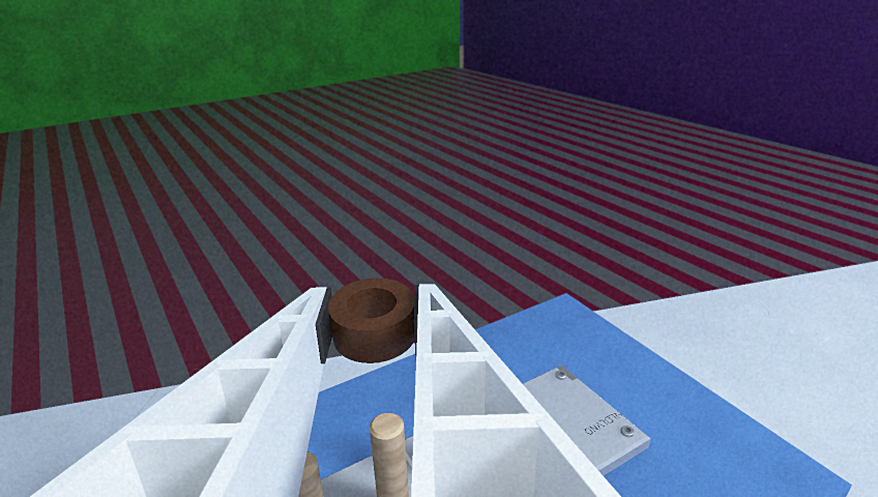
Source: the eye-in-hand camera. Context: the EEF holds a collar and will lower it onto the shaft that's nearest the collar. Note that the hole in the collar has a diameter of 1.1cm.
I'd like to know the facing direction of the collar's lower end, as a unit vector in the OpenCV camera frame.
[0.02, 0.86, 0.51]
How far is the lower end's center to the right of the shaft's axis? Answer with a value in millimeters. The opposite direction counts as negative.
-0.8
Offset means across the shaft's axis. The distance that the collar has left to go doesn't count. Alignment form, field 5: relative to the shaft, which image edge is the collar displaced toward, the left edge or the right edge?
Left edge
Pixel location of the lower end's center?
[375, 334]
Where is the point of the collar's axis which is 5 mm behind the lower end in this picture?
[373, 317]
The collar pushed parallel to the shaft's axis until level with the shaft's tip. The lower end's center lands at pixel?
[384, 437]
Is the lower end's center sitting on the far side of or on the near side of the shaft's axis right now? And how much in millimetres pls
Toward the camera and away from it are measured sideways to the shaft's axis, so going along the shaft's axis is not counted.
4.7 mm to the near side
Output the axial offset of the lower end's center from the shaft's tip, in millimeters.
33.2
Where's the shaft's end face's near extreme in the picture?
[387, 434]
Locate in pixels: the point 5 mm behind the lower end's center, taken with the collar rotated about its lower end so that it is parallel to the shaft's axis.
[373, 317]
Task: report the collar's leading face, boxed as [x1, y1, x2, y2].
[333, 309, 416, 364]
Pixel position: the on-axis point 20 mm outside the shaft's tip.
[381, 365]
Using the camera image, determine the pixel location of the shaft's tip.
[386, 423]
